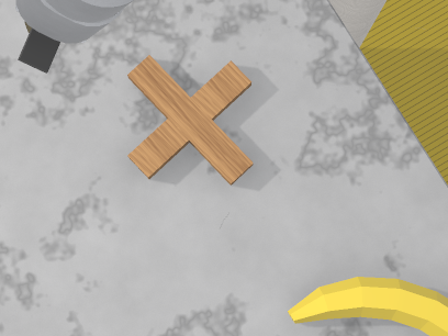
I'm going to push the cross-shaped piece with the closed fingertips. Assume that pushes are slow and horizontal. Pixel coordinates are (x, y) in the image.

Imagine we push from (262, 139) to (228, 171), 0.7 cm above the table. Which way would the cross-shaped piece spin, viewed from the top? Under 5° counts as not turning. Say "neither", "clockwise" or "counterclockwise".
clockwise
